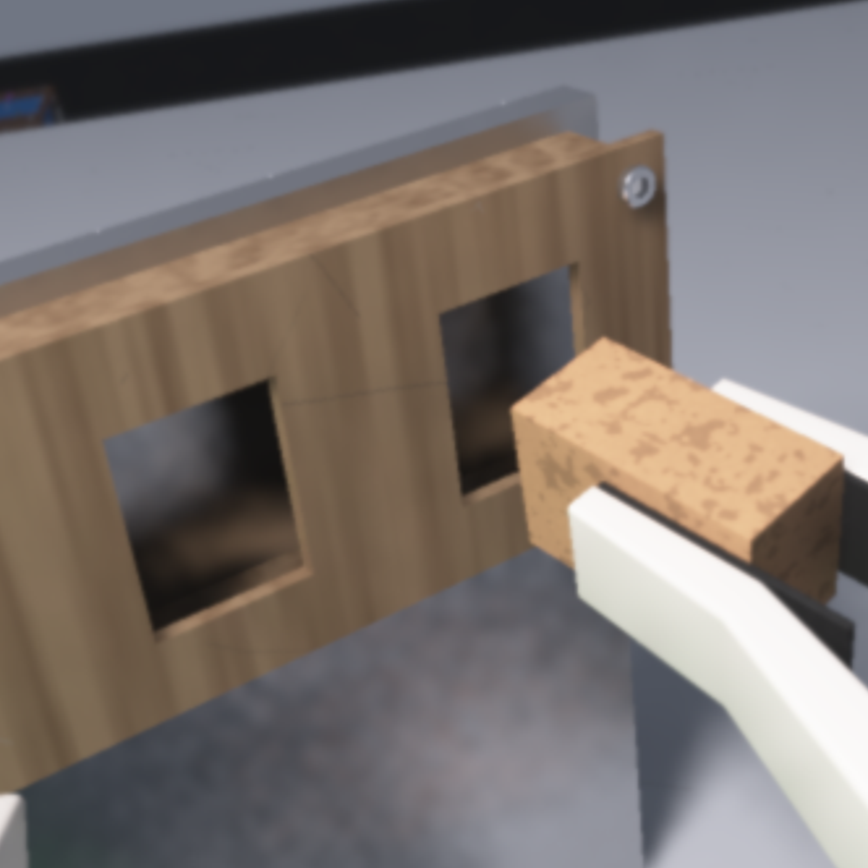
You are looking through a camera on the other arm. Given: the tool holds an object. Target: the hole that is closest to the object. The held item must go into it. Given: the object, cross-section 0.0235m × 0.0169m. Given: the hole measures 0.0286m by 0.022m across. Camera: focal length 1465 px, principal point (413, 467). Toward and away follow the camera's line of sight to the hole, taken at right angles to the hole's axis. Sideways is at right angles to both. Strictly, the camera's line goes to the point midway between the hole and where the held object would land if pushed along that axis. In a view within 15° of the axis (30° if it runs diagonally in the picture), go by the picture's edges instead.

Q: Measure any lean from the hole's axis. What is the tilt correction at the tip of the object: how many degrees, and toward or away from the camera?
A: 13° away from the camera

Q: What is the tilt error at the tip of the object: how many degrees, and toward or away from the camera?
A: 13° toward the camera

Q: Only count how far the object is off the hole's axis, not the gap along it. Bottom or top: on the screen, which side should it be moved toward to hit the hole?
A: top

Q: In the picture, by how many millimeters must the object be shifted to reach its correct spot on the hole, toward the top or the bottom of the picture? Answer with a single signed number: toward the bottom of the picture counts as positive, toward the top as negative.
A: -3.3 mm

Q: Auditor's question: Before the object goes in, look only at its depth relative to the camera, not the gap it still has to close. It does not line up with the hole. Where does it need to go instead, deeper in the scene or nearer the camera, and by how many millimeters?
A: Nearer the camera, 3.3 mm

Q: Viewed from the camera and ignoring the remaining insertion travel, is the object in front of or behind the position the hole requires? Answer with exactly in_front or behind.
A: behind

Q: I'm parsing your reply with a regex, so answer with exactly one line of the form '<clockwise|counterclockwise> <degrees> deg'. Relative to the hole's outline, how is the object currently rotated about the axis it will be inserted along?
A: counterclockwise 9 deg
